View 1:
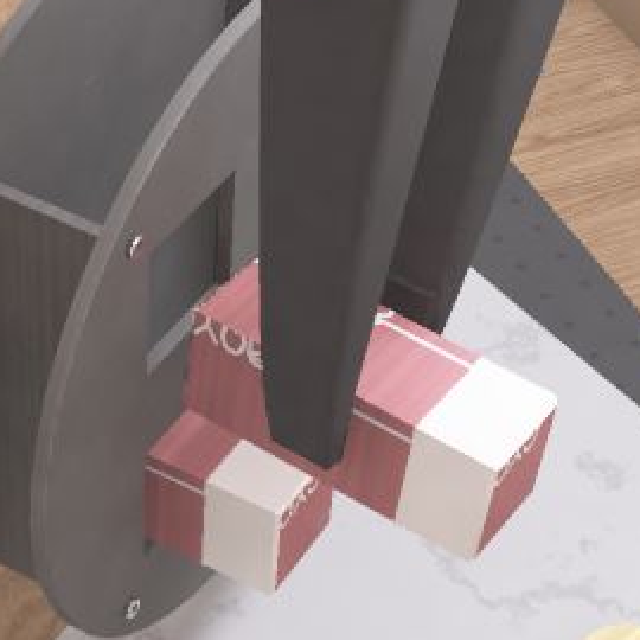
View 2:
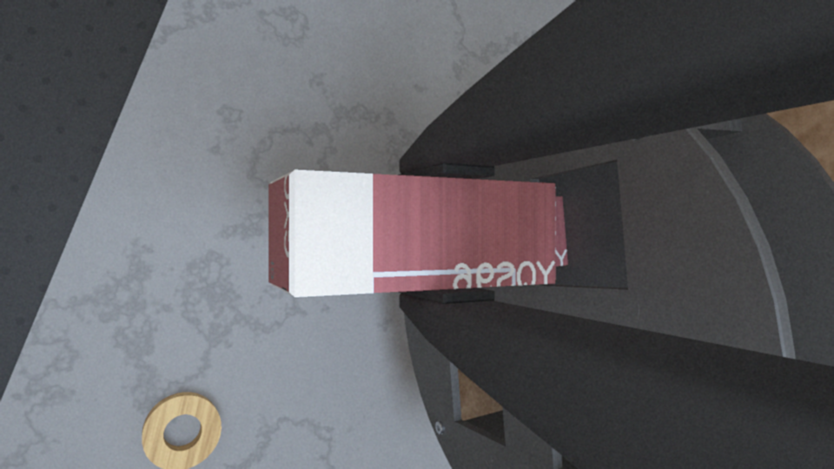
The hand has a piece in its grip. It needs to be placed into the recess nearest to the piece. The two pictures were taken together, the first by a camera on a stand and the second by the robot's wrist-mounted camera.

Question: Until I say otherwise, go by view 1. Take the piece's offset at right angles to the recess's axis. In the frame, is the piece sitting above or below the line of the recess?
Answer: Below

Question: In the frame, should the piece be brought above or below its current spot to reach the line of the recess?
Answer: Above

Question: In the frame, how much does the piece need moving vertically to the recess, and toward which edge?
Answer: 7.1 mm, toward the top edge

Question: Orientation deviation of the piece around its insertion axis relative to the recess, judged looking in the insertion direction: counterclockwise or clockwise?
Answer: clockwise

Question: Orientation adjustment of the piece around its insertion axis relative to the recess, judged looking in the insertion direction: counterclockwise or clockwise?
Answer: counterclockwise

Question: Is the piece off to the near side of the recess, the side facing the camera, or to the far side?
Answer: far

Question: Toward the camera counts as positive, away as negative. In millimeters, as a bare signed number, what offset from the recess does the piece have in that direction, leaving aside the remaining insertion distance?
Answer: -7.6

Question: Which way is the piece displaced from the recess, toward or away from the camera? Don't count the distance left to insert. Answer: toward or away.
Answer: away

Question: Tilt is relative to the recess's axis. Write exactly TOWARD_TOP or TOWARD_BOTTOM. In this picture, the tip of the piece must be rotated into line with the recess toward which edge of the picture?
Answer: TOWARD_BOTTOM

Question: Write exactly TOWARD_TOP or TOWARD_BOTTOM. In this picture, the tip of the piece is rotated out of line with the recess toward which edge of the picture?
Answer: TOWARD_TOP

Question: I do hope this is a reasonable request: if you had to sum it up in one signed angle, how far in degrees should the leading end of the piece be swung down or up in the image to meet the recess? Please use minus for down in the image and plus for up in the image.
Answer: -4°
